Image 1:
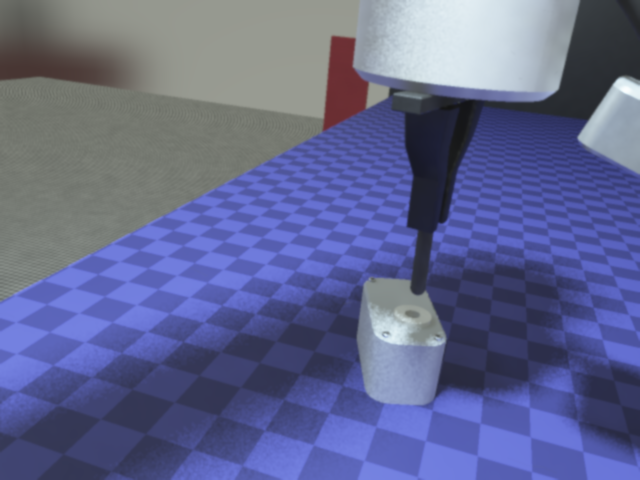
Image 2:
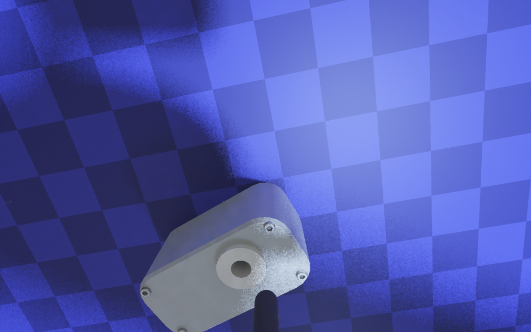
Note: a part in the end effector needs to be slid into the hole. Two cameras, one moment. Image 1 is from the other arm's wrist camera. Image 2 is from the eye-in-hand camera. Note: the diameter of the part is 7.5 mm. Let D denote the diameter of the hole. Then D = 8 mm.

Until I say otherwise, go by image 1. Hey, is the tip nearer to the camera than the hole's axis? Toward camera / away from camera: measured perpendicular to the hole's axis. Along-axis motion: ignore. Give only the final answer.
yes
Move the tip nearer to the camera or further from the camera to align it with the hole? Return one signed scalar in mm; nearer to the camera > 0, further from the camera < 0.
-10.3
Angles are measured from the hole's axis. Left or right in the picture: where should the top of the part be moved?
Right
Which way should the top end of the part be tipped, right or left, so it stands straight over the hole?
It should be tipped right.
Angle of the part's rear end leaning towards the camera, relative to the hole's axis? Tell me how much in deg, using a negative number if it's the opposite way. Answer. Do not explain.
-1
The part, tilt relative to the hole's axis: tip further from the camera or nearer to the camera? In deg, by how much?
nearer, 1 deg
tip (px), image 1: (417, 294)
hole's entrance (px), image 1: (412, 314)
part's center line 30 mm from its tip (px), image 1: (425, 236)
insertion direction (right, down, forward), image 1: [-0.09, 0.92, 0.38]
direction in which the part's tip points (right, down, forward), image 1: [-0.06, 0.93, 0.36]
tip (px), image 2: (266, 293)
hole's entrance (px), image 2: (241, 269)
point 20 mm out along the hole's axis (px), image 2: (235, 309)
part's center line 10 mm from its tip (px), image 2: (266, 319)
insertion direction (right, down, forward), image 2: [0.01, -0.33, 0.95]
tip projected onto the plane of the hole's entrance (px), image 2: (266, 262)
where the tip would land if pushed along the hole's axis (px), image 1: (411, 324)
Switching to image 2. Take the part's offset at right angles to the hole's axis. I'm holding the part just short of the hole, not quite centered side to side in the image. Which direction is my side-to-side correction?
Leftward.
